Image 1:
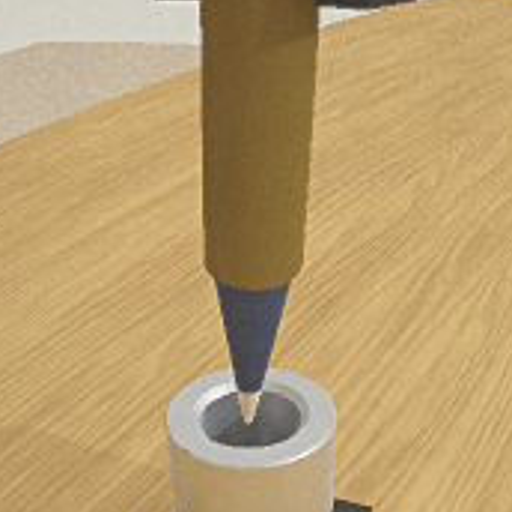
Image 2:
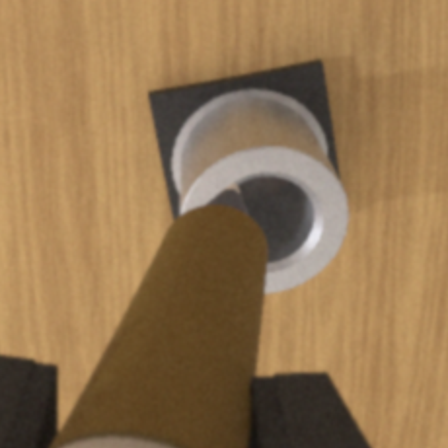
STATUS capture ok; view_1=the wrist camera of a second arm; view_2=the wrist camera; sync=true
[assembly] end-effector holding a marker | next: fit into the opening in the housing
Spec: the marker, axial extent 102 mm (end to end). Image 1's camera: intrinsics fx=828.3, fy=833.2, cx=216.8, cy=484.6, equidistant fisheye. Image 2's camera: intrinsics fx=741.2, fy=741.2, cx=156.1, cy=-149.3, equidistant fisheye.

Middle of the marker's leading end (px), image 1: (248, 420)
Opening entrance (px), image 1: (250, 412)
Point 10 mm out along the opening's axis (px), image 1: (248, 369)
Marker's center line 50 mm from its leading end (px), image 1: (255, 172)
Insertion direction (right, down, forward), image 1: [0.06, 0.76, 0.64]
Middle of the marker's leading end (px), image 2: (233, 187)
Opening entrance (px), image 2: (265, 224)
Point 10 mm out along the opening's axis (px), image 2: (271, 246)
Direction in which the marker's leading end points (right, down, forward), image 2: [0.17, 0.17, 0.97]
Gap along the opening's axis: 8 mm
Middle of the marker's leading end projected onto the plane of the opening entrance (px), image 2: (230, 171)
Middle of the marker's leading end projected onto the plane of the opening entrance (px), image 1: (249, 456)
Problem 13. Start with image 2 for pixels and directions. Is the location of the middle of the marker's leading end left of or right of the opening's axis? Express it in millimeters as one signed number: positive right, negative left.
-5
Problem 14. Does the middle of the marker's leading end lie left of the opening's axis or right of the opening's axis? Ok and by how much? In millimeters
Left, 5 mm
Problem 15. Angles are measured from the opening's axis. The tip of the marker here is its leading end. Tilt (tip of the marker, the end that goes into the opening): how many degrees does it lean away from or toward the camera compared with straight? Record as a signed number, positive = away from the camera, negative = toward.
8°
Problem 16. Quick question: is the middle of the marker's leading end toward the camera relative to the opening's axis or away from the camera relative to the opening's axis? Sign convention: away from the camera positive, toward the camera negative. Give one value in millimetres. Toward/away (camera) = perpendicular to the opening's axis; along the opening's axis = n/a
-13
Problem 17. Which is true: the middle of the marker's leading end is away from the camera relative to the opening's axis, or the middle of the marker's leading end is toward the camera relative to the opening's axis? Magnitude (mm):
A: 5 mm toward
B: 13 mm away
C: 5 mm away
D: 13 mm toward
D
